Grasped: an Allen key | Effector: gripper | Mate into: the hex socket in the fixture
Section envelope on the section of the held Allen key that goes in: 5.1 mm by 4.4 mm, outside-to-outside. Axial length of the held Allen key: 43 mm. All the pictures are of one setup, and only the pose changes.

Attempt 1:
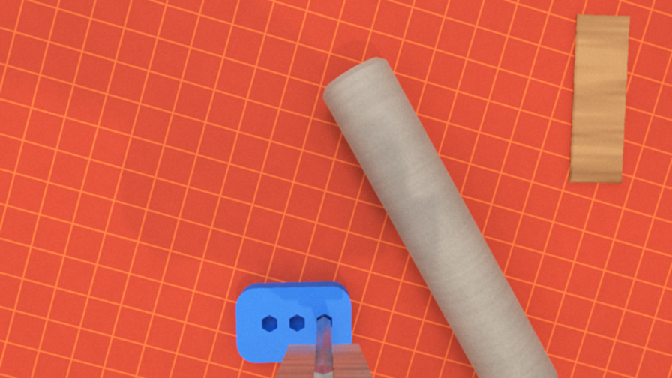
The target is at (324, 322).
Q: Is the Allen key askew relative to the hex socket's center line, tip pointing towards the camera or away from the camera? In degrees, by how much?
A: 0°
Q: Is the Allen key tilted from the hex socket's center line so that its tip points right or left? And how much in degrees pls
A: 0°
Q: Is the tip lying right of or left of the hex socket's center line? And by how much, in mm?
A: left, 0.2 mm

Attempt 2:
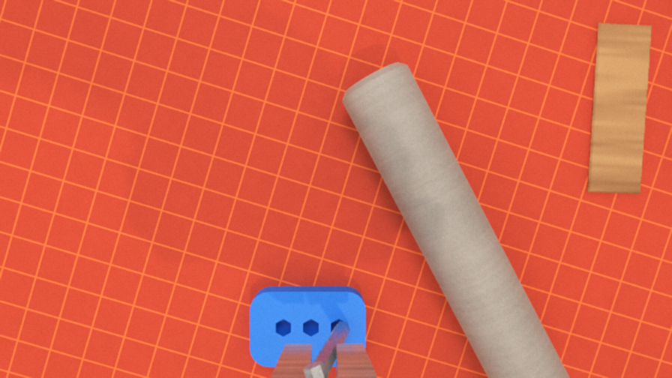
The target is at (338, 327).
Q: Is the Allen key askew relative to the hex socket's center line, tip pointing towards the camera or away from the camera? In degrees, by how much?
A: away, 4°
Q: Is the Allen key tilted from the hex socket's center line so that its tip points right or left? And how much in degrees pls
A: right, 11°
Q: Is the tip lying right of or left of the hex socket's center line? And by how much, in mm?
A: right, 1.3 mm

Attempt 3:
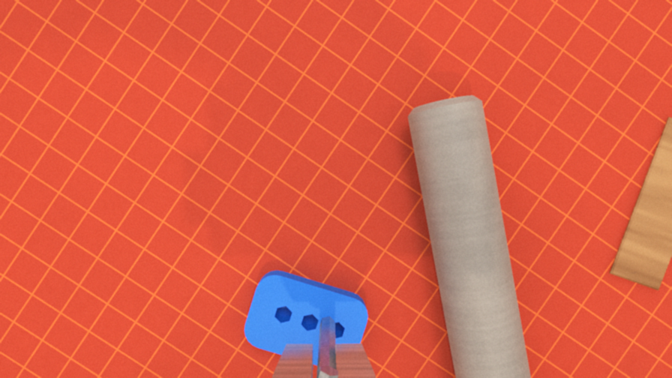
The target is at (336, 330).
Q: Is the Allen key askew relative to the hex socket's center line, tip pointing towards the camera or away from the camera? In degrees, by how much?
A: towards, 1°
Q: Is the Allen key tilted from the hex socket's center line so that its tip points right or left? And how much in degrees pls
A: right, 1°
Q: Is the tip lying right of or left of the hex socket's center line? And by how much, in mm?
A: left, 2.8 mm

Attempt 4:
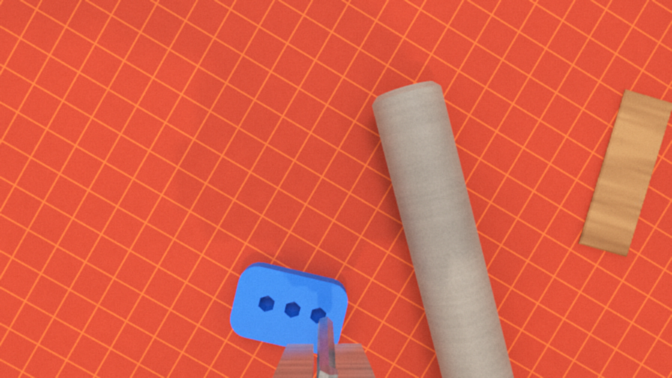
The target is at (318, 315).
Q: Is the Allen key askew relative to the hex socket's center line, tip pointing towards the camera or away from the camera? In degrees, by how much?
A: 0°
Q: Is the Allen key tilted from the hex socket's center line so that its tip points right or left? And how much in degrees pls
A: 0°
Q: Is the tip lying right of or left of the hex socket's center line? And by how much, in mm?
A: right, 2.4 mm

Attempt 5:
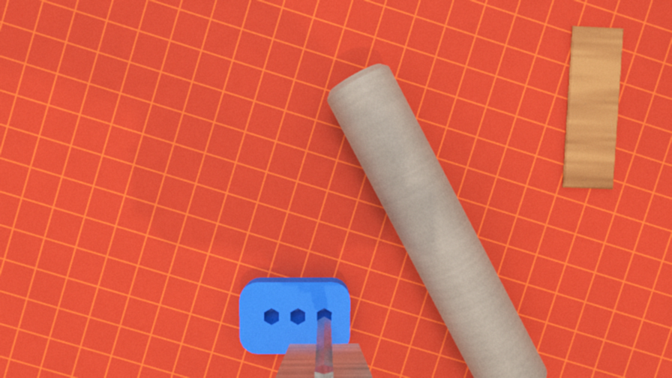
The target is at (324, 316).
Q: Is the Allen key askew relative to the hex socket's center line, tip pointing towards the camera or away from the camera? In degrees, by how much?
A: 0°
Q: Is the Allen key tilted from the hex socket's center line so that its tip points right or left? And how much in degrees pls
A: 0°
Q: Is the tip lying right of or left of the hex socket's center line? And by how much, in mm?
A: 0.0 mm
